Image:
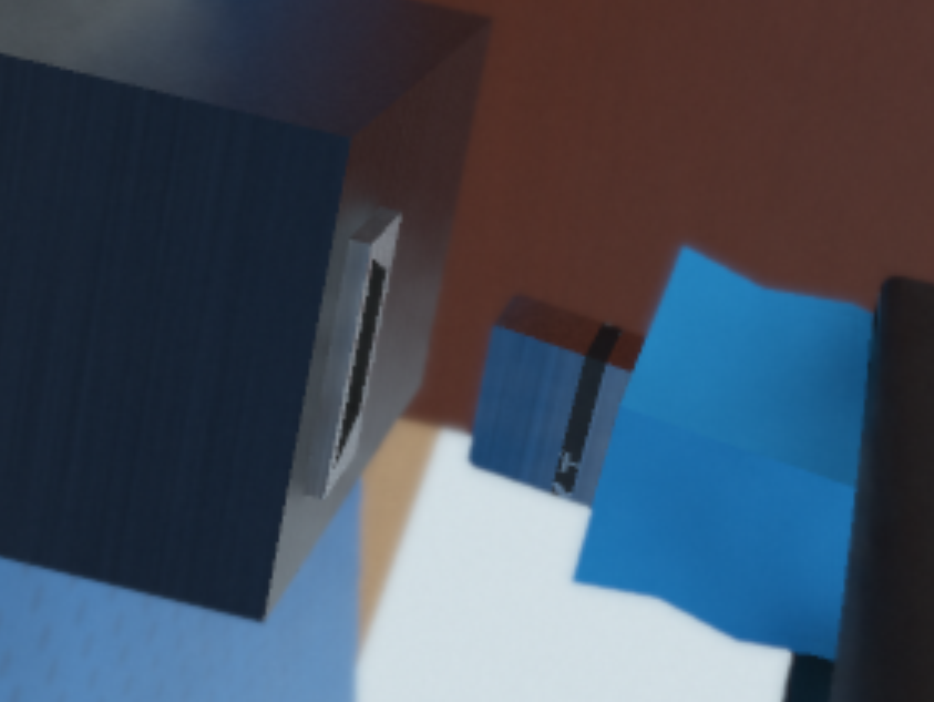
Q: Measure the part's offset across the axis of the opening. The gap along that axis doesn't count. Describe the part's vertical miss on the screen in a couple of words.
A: Too far up
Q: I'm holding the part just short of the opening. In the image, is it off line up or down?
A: up
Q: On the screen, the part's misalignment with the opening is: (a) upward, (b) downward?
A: (a) upward
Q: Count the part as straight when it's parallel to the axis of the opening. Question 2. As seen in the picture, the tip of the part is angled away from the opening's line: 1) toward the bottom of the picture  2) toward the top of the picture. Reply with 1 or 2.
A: 2
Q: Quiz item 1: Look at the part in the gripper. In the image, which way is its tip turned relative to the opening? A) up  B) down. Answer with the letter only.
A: A
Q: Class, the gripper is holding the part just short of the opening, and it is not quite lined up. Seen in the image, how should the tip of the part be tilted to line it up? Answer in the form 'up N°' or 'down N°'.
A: down 5°
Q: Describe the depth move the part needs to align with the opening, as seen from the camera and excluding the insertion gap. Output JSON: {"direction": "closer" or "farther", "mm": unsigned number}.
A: {"direction": "farther", "mm": 3.7}
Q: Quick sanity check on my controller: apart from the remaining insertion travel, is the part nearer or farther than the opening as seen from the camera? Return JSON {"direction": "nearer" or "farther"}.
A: {"direction": "nearer"}
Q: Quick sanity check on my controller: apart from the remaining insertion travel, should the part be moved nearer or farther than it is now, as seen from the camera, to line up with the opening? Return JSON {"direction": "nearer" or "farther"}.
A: {"direction": "farther"}
